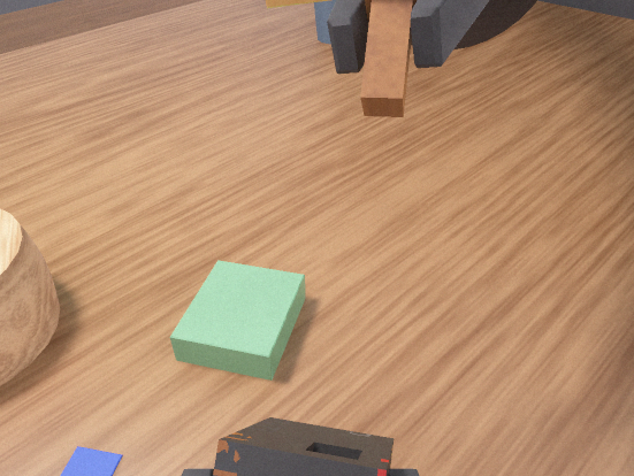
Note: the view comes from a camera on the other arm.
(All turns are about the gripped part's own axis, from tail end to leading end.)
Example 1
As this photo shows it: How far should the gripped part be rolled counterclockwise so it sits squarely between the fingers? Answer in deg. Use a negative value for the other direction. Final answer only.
+11
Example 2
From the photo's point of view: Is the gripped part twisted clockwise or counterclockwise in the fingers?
clockwise
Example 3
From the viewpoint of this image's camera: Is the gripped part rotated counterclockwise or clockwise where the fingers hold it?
clockwise
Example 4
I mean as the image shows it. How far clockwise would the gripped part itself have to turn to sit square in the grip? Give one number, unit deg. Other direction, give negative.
-11
